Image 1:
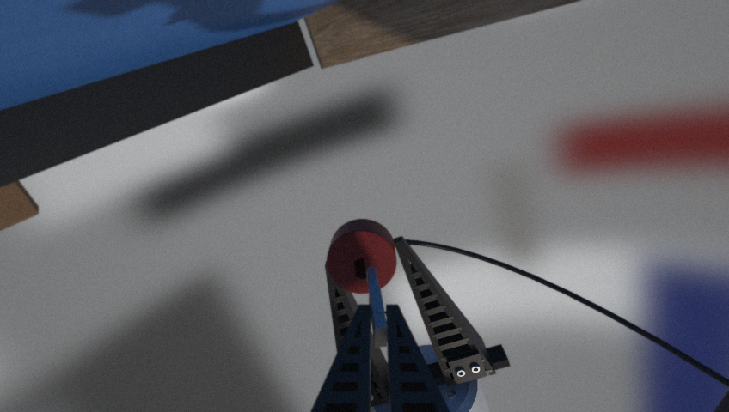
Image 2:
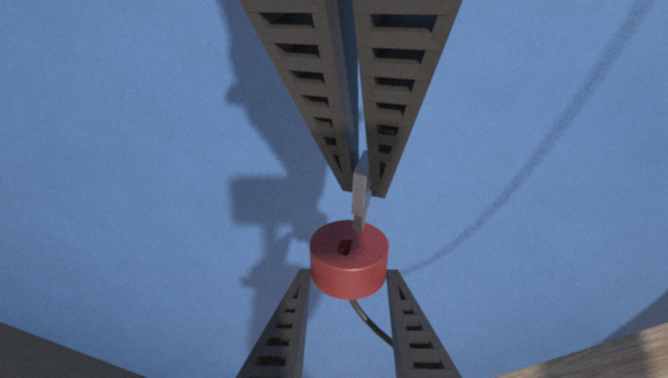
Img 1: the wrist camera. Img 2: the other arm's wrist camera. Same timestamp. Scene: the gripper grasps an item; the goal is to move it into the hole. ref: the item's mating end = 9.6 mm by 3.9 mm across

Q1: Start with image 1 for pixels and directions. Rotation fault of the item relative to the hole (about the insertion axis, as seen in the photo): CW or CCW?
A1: CW

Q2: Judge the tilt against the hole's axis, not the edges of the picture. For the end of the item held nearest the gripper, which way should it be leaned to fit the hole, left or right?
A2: left

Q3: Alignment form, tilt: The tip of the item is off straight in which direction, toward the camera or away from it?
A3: The tip is off straight by 17.3° toward the camera.

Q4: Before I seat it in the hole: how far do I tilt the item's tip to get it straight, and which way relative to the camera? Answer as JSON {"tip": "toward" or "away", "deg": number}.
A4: {"tip": "away", "deg": 17.3}

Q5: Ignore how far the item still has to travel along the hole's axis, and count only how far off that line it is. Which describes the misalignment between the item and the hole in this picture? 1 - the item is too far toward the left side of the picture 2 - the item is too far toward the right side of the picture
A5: 2

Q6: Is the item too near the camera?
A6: Yes

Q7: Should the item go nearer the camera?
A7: No

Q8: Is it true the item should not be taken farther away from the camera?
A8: No
